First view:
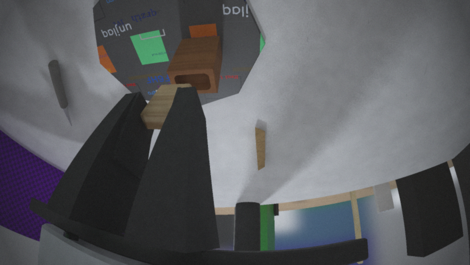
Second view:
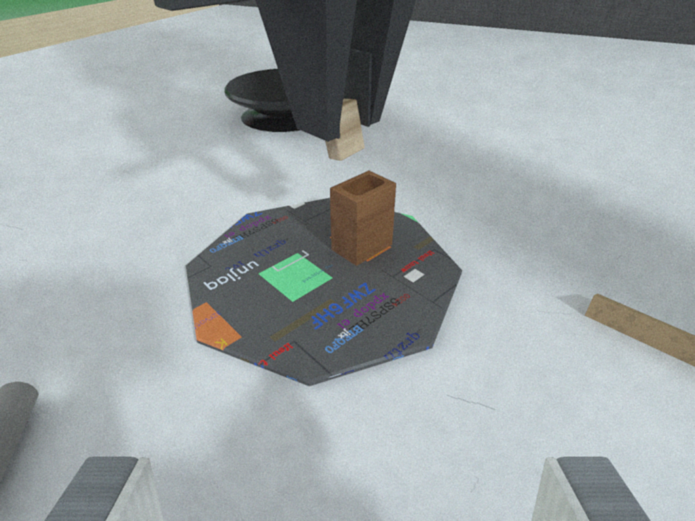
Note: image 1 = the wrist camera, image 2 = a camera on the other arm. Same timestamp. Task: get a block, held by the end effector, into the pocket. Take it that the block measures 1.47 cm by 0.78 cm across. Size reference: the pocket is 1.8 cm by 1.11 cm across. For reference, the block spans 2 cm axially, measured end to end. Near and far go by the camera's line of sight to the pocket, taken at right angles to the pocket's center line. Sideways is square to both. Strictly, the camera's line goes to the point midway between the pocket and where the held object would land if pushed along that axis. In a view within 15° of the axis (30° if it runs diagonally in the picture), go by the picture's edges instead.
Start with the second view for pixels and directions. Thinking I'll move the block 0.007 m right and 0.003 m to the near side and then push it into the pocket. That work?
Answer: Not yet. Tilt the block's tail end 11° right and 5° to the near side, pivoting on its leading end. Then make that move, and guide it straight in.
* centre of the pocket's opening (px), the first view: (192, 82)
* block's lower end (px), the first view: (177, 91)
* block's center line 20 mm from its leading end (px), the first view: (158, 122)
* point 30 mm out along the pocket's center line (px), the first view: (180, 132)
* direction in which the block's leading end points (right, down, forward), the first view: [0.12, -0.71, 0.69]
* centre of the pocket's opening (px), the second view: (363, 184)
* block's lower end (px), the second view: (347, 153)
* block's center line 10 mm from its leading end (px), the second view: (342, 129)
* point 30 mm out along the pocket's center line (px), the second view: (364, 115)
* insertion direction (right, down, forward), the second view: [0.00, 0.79, 0.62]
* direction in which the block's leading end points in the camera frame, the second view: [0.19, 0.82, 0.54]
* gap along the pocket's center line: 0.013 m
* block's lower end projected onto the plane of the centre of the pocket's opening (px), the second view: (347, 181)
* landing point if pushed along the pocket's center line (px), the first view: (183, 72)

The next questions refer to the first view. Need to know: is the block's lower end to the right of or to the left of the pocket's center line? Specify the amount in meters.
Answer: left, 0.006 m

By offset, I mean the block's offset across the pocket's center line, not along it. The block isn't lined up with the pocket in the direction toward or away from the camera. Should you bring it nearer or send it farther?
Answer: Farther

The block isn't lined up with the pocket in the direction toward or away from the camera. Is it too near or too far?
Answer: Too near
